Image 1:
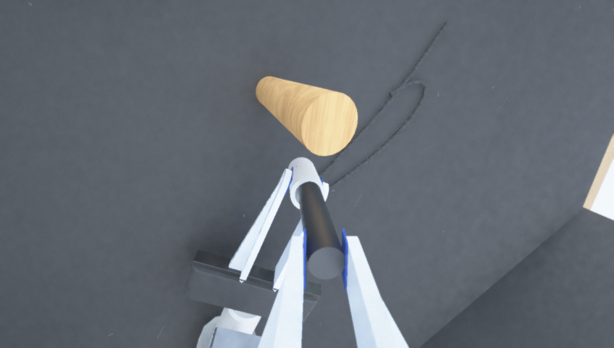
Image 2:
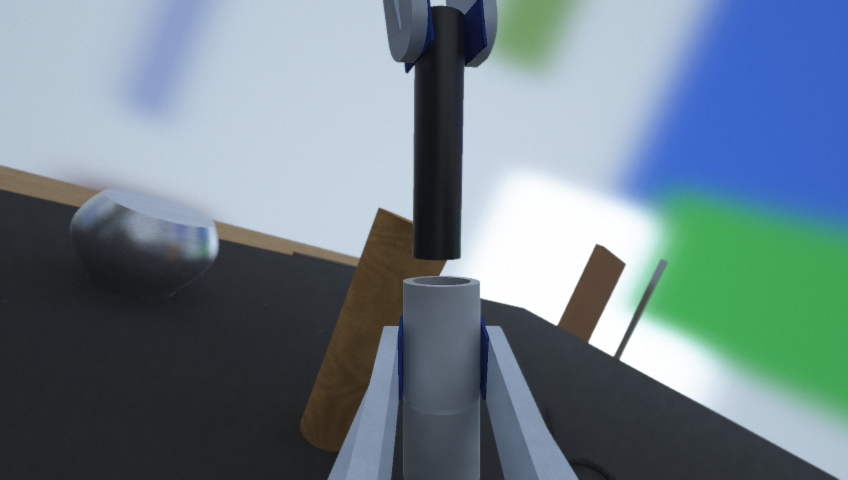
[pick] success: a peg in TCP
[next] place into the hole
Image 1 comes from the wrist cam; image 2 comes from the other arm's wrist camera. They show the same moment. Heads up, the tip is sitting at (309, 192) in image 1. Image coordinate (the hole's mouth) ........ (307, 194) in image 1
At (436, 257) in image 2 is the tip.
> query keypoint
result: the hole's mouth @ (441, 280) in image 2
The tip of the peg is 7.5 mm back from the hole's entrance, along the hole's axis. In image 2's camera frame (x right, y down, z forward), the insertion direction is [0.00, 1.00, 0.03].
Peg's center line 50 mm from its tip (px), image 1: (318, 229)
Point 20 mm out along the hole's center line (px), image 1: (310, 205)
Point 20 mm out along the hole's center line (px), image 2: (441, 220)
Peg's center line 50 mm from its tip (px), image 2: (438, 107)
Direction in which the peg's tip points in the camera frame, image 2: [-0.01, 1.00, 0.07]
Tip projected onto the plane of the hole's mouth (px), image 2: (436, 279)
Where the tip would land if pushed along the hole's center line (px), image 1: (308, 188)

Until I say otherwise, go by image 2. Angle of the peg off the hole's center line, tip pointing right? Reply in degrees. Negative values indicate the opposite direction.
-1

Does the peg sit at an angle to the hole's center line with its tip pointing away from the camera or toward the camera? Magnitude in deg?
Away, 2°

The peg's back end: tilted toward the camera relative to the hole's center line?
Yes

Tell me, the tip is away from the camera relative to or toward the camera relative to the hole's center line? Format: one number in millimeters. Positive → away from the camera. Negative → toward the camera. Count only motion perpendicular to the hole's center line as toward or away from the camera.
4.3

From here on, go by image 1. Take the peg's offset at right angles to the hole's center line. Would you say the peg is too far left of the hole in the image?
No

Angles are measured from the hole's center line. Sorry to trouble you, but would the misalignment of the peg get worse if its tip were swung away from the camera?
No

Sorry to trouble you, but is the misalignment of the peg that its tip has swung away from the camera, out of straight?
No
